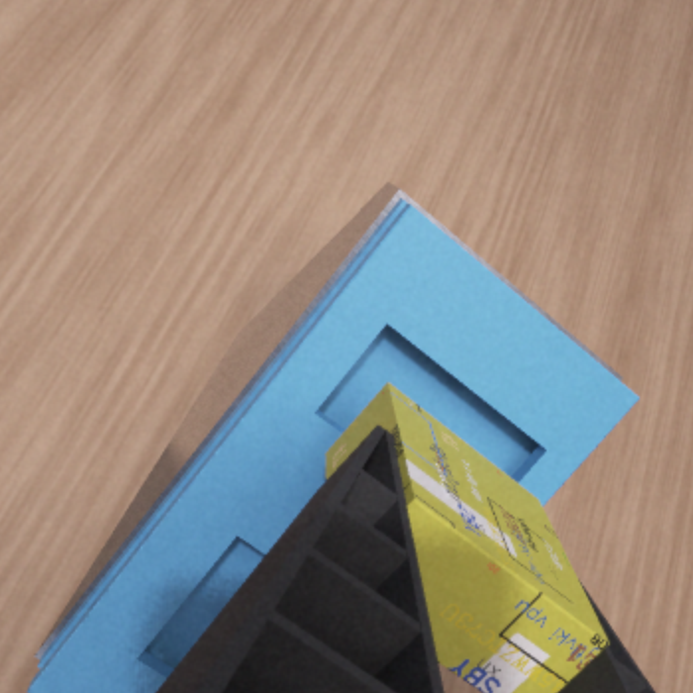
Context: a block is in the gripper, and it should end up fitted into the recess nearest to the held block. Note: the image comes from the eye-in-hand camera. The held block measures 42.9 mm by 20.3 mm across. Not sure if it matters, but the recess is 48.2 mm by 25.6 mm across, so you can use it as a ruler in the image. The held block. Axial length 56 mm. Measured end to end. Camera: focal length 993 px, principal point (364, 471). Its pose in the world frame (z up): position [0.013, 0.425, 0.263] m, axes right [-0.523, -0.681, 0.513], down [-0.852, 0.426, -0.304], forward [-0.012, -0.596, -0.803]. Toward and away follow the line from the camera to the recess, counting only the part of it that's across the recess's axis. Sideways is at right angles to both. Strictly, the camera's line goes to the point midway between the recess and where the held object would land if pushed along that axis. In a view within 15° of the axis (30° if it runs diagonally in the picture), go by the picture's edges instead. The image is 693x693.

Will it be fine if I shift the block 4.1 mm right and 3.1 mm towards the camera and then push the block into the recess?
No. Tilt the block's tail end 4° right and 3° towards the camera, pivoting on its leading end. Then make that move, and guide it straight in.
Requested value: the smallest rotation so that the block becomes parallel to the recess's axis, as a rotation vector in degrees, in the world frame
[4, 3, -1]
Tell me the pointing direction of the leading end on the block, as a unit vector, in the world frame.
[0.36, -0.68, -0.64]
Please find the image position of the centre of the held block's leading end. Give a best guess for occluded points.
(433, 476)
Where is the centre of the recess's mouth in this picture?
(432, 432)
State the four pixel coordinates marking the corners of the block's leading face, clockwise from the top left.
(387, 383), (535, 498), (475, 560), (328, 452)
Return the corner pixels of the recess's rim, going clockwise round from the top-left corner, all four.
(387, 323), (547, 450), (475, 532), (314, 413)
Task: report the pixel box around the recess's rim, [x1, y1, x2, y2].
[314, 323, 547, 532]
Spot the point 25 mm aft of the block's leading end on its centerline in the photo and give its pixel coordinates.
(448, 530)
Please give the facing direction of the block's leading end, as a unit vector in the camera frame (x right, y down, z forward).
[-0.05, -0.41, 0.91]
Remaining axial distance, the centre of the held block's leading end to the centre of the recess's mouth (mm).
16.6 mm
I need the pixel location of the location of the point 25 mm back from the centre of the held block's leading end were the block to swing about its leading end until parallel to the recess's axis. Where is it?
(454, 521)
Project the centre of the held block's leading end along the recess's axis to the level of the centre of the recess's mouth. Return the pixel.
(422, 451)
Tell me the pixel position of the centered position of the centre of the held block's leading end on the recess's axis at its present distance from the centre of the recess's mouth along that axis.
(445, 455)
